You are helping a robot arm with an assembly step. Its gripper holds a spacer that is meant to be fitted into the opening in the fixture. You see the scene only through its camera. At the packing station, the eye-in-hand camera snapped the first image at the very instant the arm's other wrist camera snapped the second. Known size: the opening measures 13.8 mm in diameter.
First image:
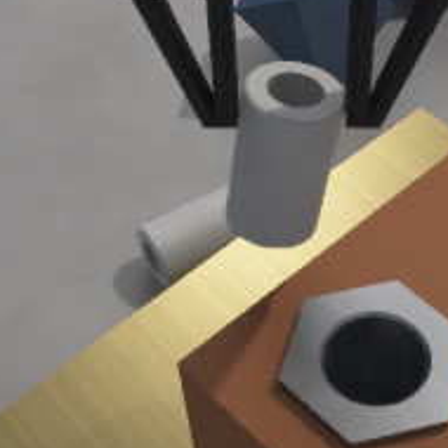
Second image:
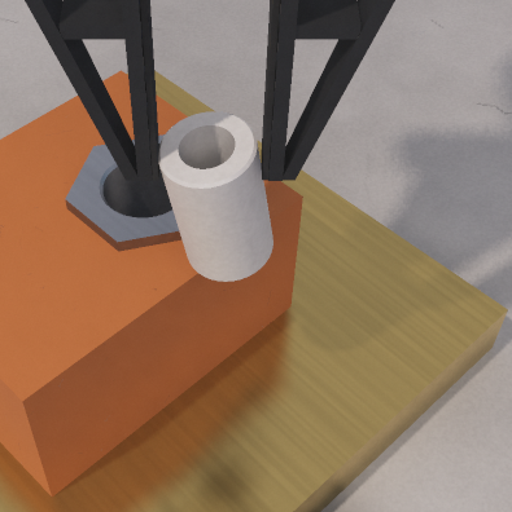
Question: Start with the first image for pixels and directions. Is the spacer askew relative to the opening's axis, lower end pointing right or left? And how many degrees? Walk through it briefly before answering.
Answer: Lower end at [271, 215]
20 mm back along its center line: [293, 99]
If it were straight, that would be at [269, 108]
The difference has a component of 23.8 px right
At about 8.15 px/mm, that's 23.8 / 8.15 = 2.9 mm
Its back end leans asin(2.9 / 20) = 8° that way, so its lower end points left
Final answer: left, 8°
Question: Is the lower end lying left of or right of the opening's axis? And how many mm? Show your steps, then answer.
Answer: Lower end at [271, 215], opening at [375, 357]
Gap along the axis ≈ 6.4 mm
Pushed straight in, it lands at [272, 244]
Its miss has a component of 107.5 px left
Scale that way ≈ 7.34 px/mm
Offset = 107.5 / 7.34 = 14.6 mm
Final answer: left, 14.6 mm
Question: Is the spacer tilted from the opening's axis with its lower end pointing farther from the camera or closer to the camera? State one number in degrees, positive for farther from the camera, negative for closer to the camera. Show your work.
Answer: If it were straight, the spacer would be seen about 41° from end-on
It's seen about 47° from end-on
Its back end leans 47 - 41 = 6° farther from the camera, so its lower end points closer to the camera
Final answer: -6
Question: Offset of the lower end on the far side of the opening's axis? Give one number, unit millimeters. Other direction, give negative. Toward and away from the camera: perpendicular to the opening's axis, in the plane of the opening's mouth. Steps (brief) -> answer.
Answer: The first image: lower end at [271, 215], opening at [375, 357]
The second image: lower end at [229, 244], opening at [144, 185]
Let g be the gap along the axis, d the offset away from the first image's camera, and s the offset to the right in the first image
s ≈ -14.6 mm
In the first image it looks 17.4 mm out along the axis: 0.54 g + 0.84 d + 0.09 s = 17.4
In the second image it looks -9.6 mm out along the axis: 0.72 g - 0.69 d + 0.11 s = -9.6
Solving: g = 6.3 mm, d = 18.2 mm
Final answer: 18.2
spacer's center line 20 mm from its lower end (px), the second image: [208, 154]
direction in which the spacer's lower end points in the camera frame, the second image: [0.15, 0.52, 0.84]
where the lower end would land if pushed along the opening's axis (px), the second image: [228, 272]
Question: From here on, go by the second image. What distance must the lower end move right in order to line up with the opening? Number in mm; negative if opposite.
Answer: -12.9
